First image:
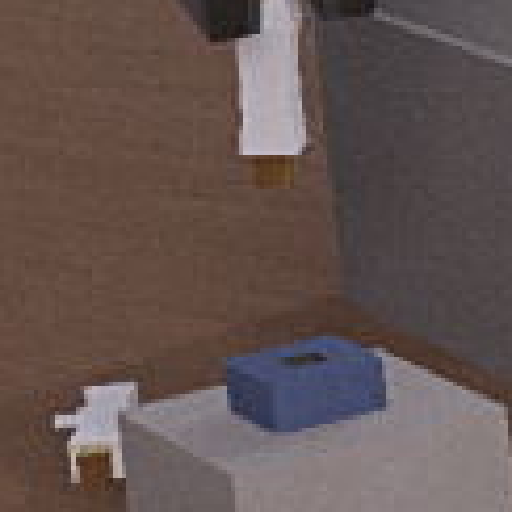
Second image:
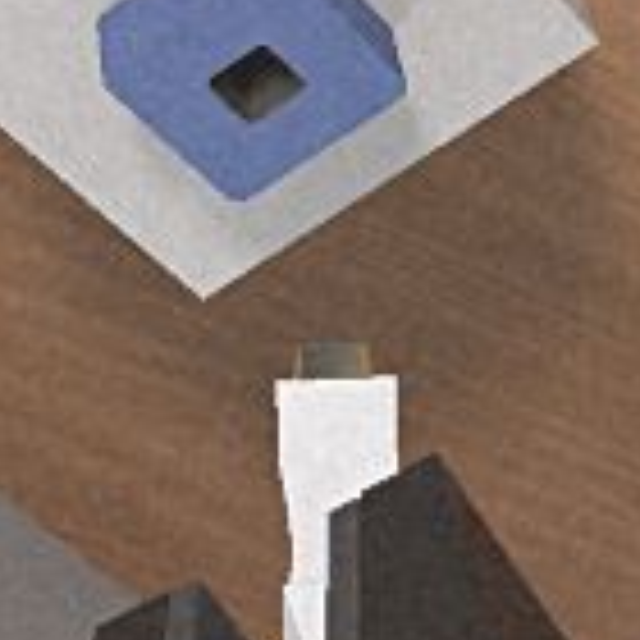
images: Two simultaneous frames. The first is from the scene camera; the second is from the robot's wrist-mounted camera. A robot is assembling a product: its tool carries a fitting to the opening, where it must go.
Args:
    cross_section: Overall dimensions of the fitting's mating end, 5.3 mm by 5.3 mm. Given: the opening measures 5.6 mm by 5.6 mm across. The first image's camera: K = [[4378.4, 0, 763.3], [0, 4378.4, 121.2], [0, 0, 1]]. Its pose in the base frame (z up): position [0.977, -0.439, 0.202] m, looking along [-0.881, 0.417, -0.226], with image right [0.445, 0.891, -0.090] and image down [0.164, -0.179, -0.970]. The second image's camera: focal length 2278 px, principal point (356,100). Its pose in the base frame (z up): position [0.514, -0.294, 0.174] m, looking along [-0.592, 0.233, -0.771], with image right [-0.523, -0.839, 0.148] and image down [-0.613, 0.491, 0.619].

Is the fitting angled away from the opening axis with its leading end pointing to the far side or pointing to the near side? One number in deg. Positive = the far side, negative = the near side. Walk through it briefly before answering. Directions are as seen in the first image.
If it were straight, the fitting would be seen about 77° from end-on
It's seen about 70° from end-on
Its tail end leans 77 - 70 = 7° to the near side, so its leading end points to the far side
=> 7
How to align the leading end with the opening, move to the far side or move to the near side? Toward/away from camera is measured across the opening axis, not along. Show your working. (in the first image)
The first image: leading end at (276,181), opening at (302,359)
The second image: leading end at (331,370), opening at (257,85)
Let g be the gap along the axis, d the offset away from the first image's camera, and s the offset to the right in the first image
s ≈ -0.6 mm
In the first image it looks 25.1 mm out along the axis: 0.96 g + 0.27 d = 25.1
In the second image it looks 20.6 mm out along the axis: 0.62 g + 0.78 d + 0.09 s = 20.6
Solving: g = 24.1 mm, d = 7.3 mm
=> Near side
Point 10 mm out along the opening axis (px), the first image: (294,290)
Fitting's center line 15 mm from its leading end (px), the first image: (270,79)
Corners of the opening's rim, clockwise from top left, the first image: (275,359), (312,351), (329,359), (292,367)
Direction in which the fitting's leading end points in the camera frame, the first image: [0.02, 0.94, 0.33]
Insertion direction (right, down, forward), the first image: [0.09, 0.97, 0.23]
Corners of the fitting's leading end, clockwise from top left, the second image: (293,342), (369,340), (368,398), (293,401)
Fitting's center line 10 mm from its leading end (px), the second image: (340,467)
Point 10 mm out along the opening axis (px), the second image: (272,169)
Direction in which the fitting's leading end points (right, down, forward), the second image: [-0.07, -0.54, 0.84]
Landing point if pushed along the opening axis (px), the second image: (288,152)
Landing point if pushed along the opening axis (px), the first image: (296,346)
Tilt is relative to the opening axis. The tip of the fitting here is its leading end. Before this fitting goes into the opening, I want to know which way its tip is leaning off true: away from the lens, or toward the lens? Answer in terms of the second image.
Away from the lens
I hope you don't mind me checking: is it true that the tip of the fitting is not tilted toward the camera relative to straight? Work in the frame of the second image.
Yes
